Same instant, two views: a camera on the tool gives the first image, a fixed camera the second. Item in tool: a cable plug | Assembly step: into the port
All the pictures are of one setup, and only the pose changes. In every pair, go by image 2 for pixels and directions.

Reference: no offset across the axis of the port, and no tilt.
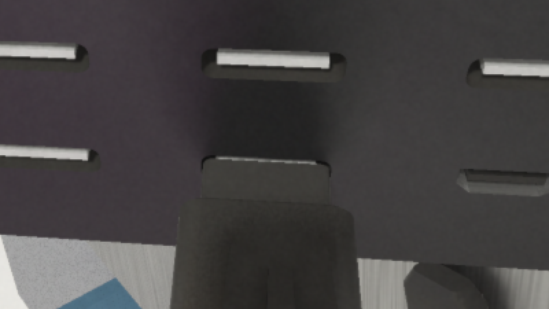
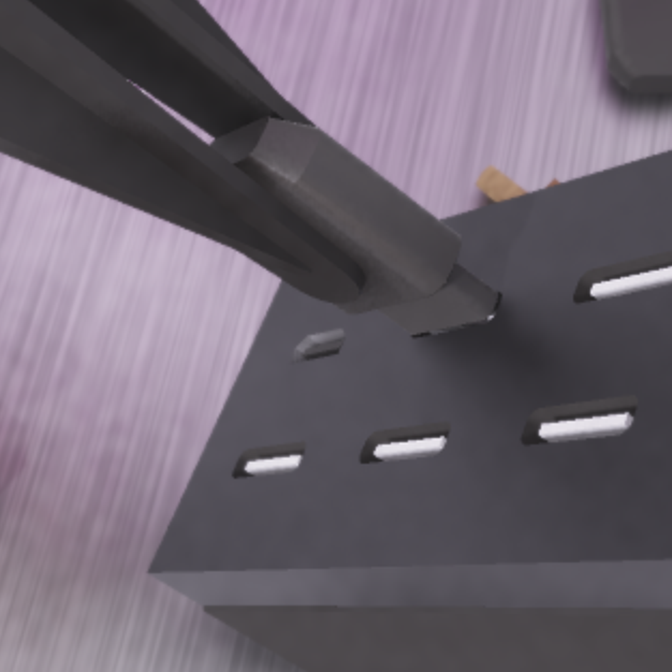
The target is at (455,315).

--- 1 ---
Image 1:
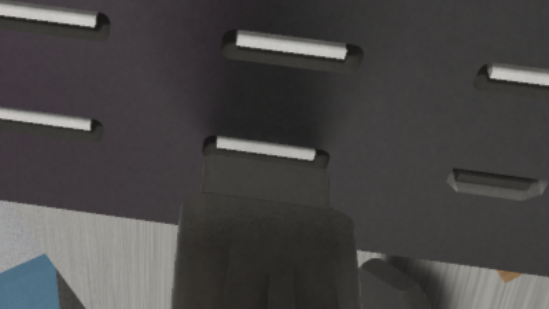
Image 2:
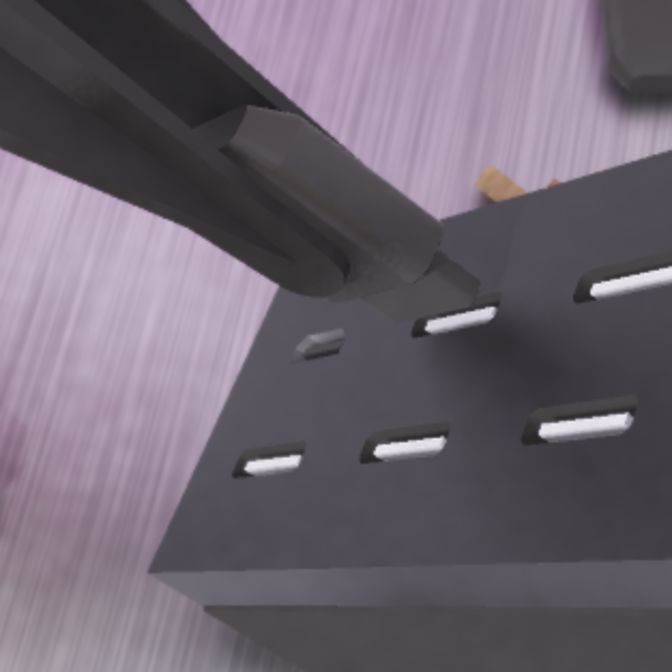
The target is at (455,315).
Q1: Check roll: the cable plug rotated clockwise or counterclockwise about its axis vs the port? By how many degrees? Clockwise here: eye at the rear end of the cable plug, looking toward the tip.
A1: 0 deg

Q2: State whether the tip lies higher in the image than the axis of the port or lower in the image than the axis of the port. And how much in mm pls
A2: 0.0 mm

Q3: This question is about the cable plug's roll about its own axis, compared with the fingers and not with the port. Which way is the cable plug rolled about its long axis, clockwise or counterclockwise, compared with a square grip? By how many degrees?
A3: Clockwise, 7 deg

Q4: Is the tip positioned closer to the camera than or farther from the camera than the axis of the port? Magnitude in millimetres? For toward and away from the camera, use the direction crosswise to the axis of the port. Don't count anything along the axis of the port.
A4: 0.0 mm

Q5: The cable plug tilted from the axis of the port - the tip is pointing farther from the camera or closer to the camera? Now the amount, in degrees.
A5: 0 deg

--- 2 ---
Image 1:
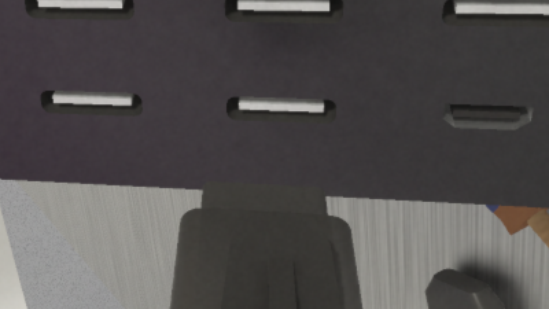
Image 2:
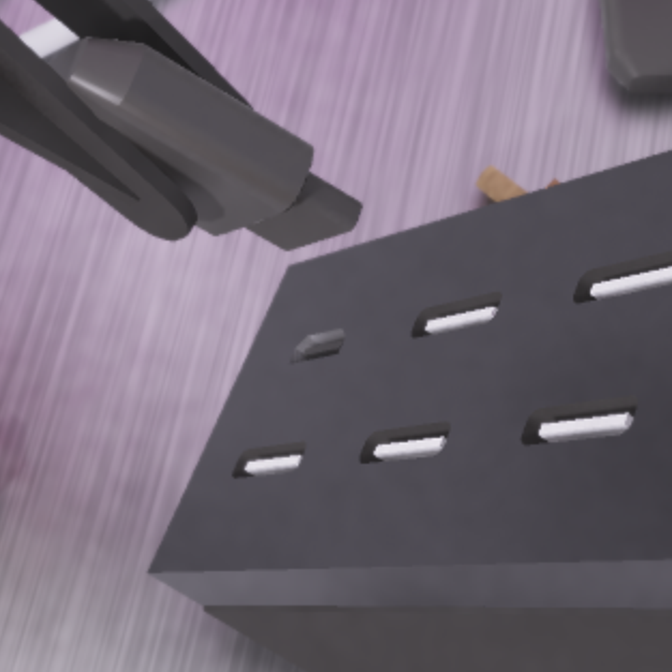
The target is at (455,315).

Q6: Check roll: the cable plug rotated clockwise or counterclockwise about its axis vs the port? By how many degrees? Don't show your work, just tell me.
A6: Clockwise, 2 deg

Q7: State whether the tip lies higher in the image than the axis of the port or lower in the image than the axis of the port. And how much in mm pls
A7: Lower, 1.1 mm

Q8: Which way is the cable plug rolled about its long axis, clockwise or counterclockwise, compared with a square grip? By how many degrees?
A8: 0 deg

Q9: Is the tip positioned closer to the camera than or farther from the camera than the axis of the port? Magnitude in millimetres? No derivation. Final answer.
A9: Closer, 3.2 mm

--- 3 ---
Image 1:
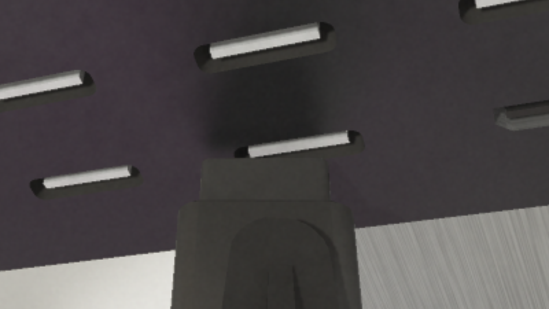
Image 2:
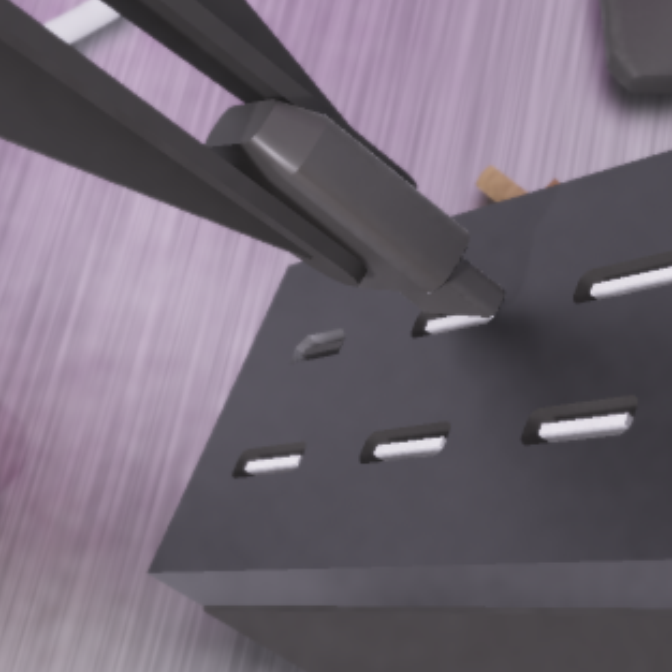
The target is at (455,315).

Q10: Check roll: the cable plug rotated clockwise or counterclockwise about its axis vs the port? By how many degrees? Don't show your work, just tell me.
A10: Clockwise, 13 deg

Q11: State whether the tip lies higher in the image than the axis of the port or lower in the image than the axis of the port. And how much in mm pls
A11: Higher, 2.4 mm

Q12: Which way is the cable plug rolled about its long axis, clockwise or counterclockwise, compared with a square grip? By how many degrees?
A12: Counterclockwise, 4 deg

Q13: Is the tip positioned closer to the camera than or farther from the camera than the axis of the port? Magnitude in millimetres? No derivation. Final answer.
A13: Closer, 4.7 mm

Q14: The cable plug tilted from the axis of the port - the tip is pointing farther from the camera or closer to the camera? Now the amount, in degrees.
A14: Closer, 1 deg

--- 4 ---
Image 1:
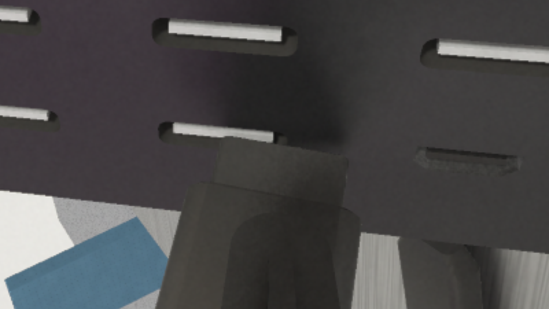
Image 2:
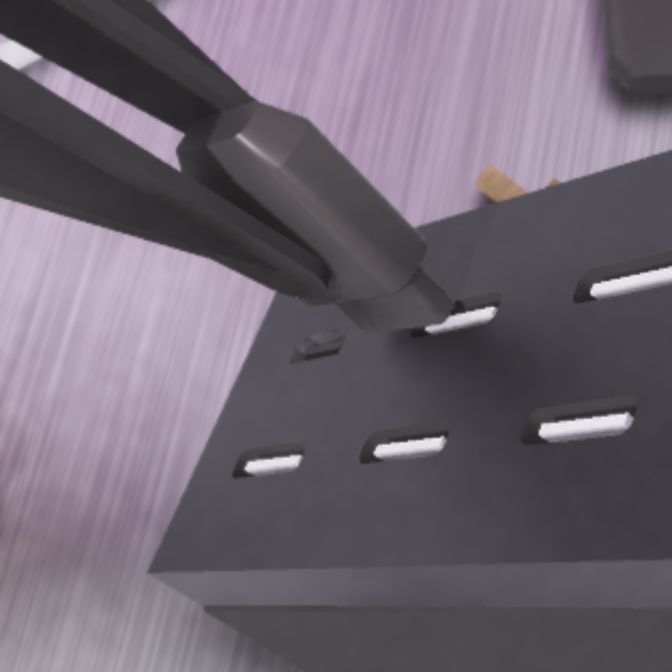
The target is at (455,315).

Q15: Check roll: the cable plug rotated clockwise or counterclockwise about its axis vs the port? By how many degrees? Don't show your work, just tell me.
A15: 0 deg

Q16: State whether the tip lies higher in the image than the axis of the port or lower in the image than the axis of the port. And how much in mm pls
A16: Lower, 4.4 mm

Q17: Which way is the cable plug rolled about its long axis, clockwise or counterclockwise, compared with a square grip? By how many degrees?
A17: Clockwise, 1 deg

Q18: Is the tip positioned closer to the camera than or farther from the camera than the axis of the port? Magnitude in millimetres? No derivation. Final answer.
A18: Farther, 8.5 mm

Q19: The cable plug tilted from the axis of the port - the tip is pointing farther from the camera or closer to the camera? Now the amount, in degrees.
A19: Farther, 2 deg

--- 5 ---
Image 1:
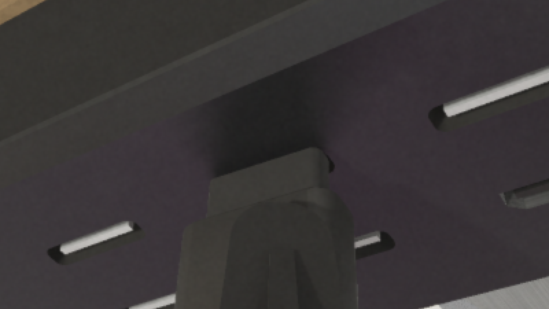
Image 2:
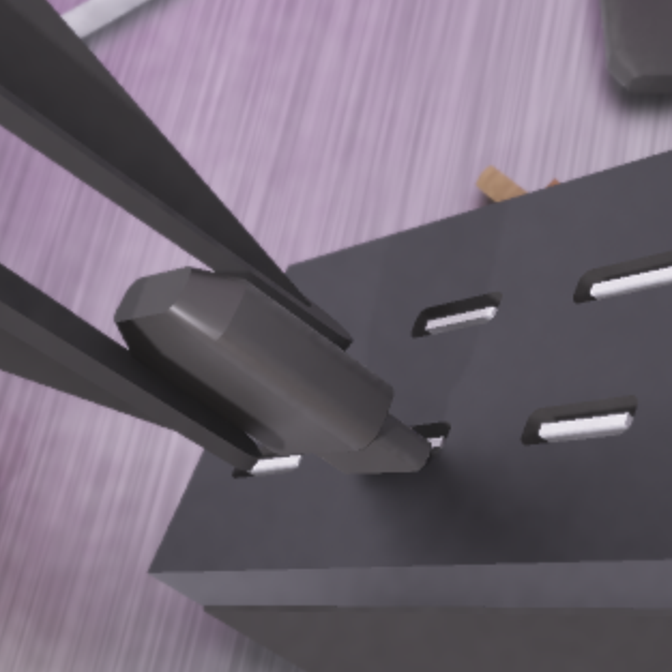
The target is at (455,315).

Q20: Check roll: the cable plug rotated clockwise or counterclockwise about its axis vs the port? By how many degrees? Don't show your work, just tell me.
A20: Clockwise, 2 deg

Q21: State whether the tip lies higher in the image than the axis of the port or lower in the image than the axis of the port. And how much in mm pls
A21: Lower, 22.4 mm

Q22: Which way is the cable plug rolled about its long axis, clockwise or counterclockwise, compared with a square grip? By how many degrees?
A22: Counterclockwise, 31 deg

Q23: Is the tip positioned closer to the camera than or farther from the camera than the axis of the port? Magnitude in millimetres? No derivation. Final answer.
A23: Closer, 10.0 mm

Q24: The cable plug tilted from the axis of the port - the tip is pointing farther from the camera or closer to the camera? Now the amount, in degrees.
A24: Farther, 1 deg
